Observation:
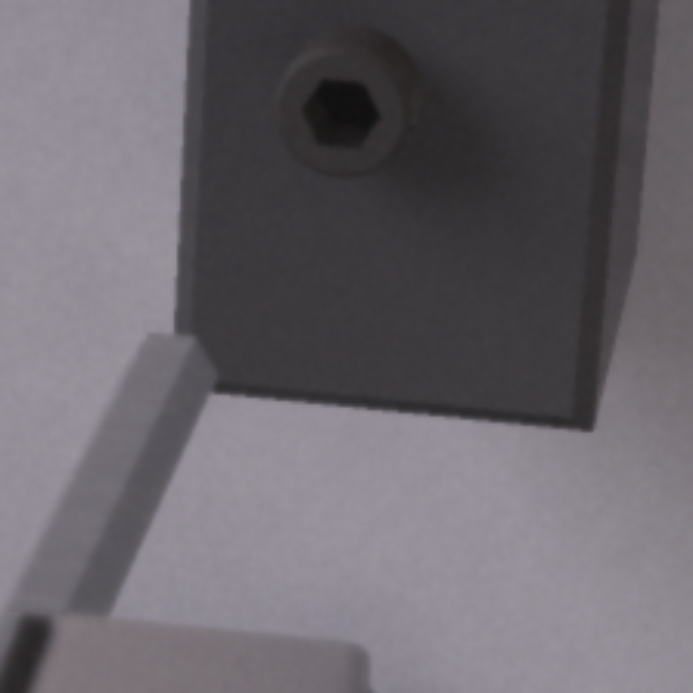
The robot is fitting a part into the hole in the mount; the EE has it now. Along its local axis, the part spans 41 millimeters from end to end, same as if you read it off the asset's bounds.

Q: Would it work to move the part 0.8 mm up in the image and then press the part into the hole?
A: No. That move goes the wrong way. Tilt the part's back end 6.0 deg up in the image, pivoting on its tip. Shift the part 0.8 mm down in the image. Then push it straight in.
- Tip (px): (172, 368)
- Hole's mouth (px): (341, 114)
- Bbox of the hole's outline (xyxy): [302, 78, 379, 149]
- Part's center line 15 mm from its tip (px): (82, 554)
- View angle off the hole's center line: 18.1 deg
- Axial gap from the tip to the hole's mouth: 41.1 mm
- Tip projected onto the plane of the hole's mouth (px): (342, 99)
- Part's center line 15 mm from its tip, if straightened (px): (80, 514)
